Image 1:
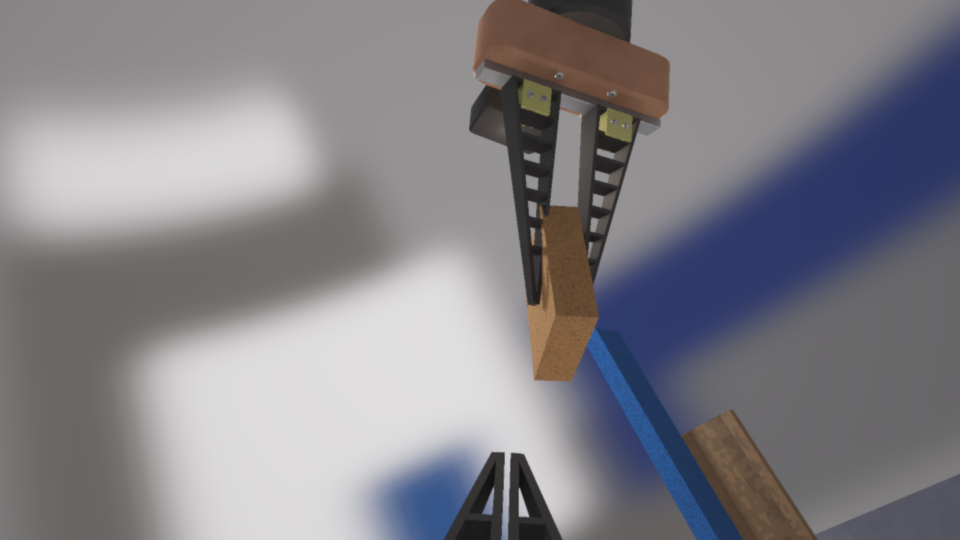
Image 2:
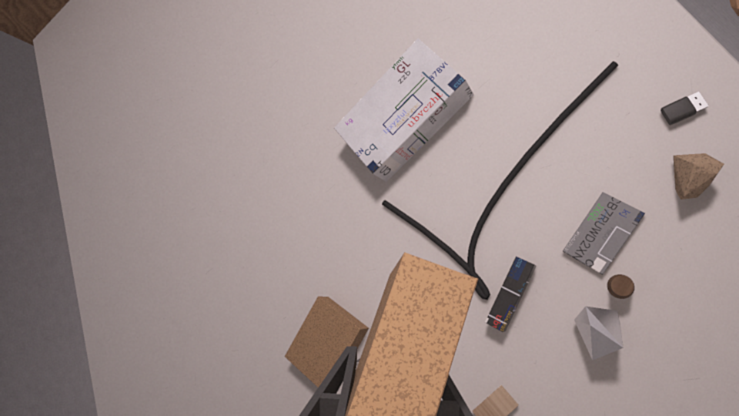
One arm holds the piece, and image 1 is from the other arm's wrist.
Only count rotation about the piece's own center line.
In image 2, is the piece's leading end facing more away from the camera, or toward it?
away
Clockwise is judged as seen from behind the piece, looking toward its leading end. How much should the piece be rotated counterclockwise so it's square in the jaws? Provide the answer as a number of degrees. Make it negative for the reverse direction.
17
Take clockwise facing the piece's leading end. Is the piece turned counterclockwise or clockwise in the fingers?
counterclockwise
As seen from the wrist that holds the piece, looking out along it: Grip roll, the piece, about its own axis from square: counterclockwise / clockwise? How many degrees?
17 deg clockwise
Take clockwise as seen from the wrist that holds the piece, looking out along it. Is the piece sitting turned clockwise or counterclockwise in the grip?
clockwise
